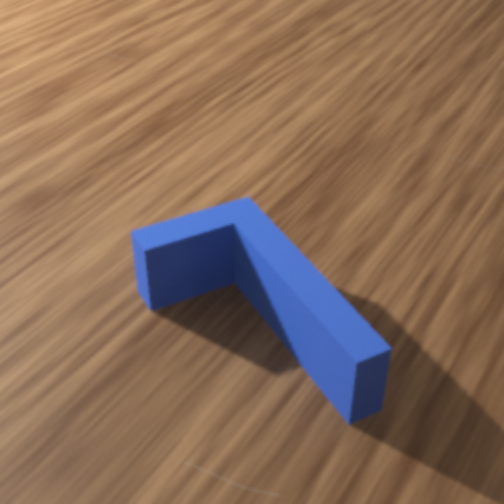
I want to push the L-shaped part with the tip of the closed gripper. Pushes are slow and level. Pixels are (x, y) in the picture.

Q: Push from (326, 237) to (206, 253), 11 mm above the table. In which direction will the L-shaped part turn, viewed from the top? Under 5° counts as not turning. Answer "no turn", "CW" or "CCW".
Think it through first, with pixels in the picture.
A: In the picture, it goes mostly left.
The center of mass is at (263, 288). Projected to the push's height, it's at (263, 298).
The push's line passes above the center of mass.
Pushing left, above the center of mass, turns it counterclockwise.
Answer: CCW
